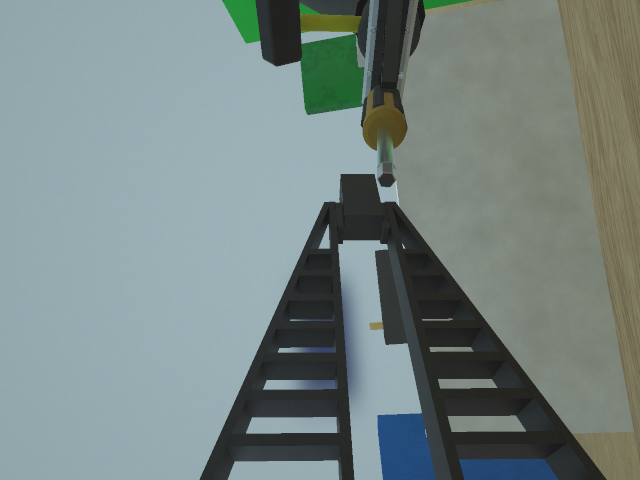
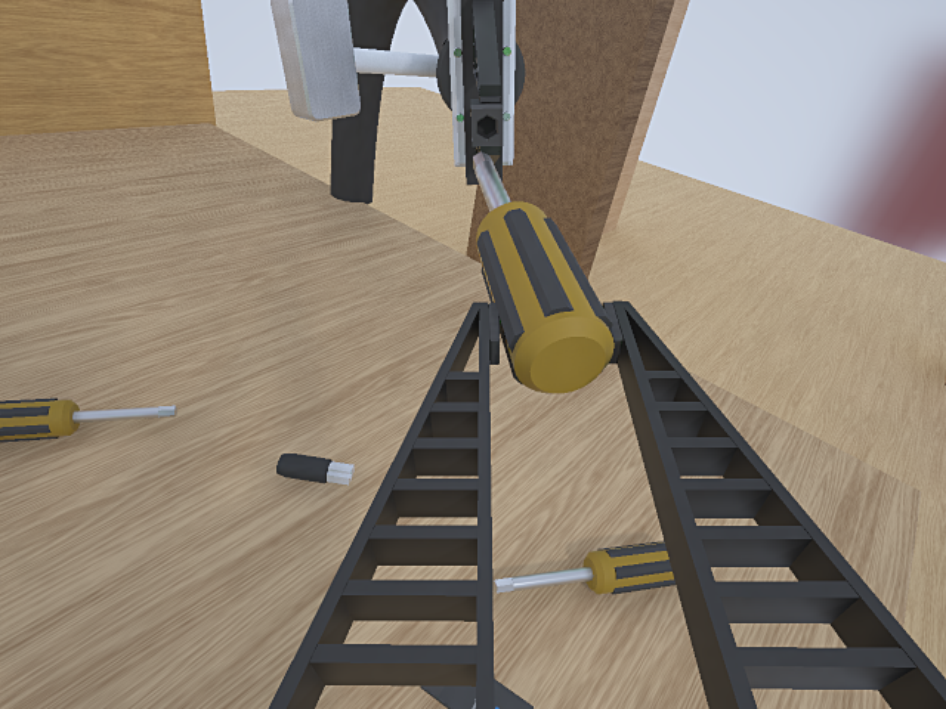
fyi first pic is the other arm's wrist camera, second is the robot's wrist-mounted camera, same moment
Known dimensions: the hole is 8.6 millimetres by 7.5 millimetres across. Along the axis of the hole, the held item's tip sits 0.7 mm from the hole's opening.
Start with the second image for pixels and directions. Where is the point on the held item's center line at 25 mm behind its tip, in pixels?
(492, 187)
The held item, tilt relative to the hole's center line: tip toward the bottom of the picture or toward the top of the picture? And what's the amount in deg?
Up, 8°
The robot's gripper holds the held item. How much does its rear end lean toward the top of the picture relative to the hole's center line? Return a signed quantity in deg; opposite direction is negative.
-8
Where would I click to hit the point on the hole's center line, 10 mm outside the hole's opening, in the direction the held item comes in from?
(488, 133)
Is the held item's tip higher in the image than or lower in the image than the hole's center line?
Lower
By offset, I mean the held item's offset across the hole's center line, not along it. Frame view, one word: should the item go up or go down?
up
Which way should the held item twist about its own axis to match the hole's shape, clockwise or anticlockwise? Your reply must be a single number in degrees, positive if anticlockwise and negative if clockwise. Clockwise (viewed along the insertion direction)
0
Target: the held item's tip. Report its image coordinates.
(481, 160)
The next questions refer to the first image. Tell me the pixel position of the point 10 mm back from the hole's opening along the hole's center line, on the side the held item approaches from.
(354, 173)
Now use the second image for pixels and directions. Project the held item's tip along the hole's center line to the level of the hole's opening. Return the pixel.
(481, 160)
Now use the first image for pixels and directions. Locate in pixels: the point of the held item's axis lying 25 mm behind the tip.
(385, 156)
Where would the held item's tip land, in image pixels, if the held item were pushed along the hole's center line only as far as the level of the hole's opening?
(386, 181)
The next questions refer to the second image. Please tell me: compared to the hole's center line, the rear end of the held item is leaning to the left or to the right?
Right
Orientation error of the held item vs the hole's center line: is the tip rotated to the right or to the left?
Left
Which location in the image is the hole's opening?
(487, 127)
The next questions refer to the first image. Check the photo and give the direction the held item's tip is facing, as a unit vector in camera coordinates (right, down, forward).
[-0.13, 0.57, -0.81]
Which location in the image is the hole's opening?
(356, 186)
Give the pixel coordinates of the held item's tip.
(386, 180)
